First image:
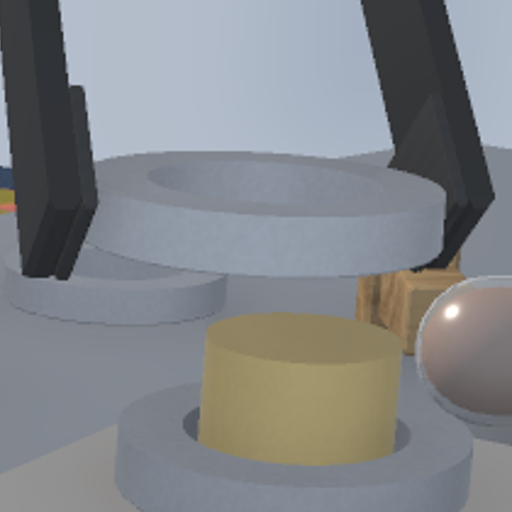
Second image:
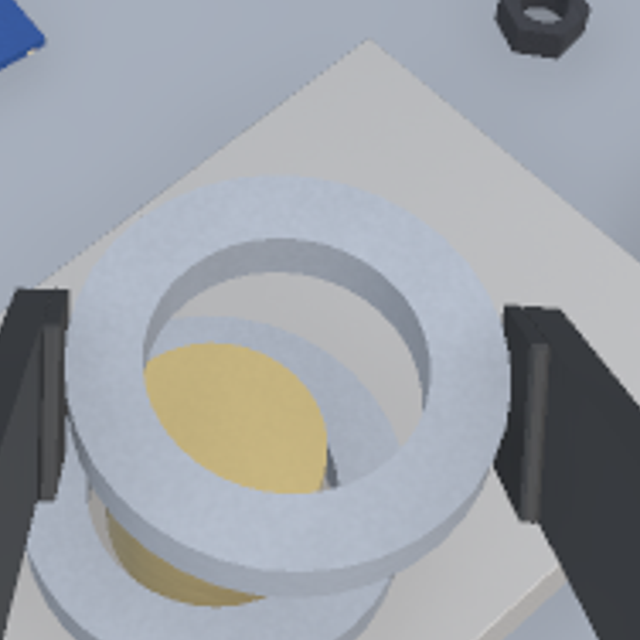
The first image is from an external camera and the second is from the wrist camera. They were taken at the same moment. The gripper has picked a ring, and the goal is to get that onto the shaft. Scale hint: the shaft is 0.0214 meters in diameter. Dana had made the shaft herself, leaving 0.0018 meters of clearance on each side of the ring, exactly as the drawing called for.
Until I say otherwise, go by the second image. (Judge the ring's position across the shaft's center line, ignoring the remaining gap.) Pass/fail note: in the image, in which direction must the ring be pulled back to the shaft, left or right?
Left
